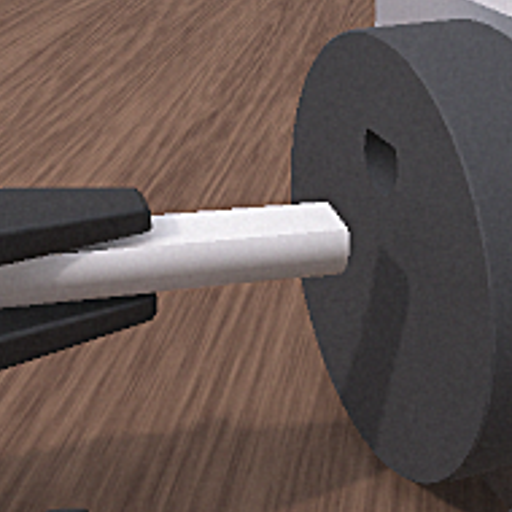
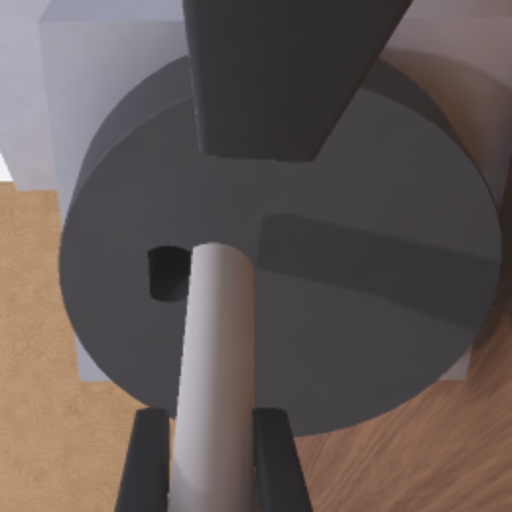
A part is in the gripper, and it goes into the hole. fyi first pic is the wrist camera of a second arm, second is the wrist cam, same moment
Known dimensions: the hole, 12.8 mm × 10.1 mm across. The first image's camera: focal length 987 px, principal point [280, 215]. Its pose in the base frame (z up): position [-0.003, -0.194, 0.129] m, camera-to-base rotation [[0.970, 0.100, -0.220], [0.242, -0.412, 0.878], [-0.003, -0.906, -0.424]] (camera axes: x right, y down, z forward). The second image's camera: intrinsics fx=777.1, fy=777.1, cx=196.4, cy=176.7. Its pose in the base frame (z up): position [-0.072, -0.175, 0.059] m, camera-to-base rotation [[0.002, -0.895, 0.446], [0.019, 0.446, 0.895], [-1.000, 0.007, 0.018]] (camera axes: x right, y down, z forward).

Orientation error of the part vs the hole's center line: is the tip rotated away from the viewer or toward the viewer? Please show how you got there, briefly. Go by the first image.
If it were straight, the part would be seen about 69° from end-on
It's seen about 71° from end-on
Its rear end leans 71 - 69 = 2° away from the viewer, so its tip points toward the viewer
Answer: Toward
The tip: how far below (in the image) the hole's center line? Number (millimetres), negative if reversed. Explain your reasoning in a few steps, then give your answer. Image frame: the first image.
Tip at [335, 235], hole at [380, 158]
Gap along the axis ≈ 11.9 mm
Pushed straight in, it lands at [401, 223]
Its miss has a component of 68.2 px toward the bottom of the picture
Scale that way ≈ 5.97 px/mm
Offset = 68.2 / 5.97 = 11.4 mm
Answer: 11.4
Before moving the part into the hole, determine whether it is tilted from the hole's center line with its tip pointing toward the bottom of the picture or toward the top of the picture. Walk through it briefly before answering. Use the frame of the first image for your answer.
Tip at [335, 235]
30 mm back along its center line: [151, 251]
If it were straight, that would be at [154, 266]
The difference has a component of 14.6 px toward the top of the picture
At about 6.54 px/mm, that's 14.6 / 6.54 = 2.2 mm
Its rear end leans asin(2.2 / 30) = 4° that way, so its tip points toward the bottom of the picture
Answer: Down
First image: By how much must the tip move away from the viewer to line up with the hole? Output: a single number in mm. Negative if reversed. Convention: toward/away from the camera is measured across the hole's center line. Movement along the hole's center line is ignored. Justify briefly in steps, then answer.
The first image: tip at [335, 235], hole at [380, 158]
The second image: tip at [215, 273], hole at [169, 274]
Let g be the gap along the axis, d the offset away from the first image's camera, and s the offset downward in the first image
s ≈ 11.4 mm
In the first image it looks 8.9 mm out along the axis: 0.91 g + 0.42 d - 0.02 s = 8.9
In the second image it looks 7.5 mm across the axis (right is positive): 0.52 d + 0.85 s = 7.5
Solving: g = 12.0 mm, d = -4.2 mm
Answer: 4.2
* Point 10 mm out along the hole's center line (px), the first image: [326, 166]
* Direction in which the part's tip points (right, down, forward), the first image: [0.96, -0.08, 0.27]
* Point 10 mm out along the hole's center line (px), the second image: [166, 309]
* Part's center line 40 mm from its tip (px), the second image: [202, 488]
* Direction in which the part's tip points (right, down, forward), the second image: [0.06, -0.55, 0.83]
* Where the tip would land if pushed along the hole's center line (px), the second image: [214, 233]
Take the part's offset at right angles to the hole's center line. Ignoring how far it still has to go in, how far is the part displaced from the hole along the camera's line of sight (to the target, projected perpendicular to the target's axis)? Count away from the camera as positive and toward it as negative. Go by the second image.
-9.2 mm
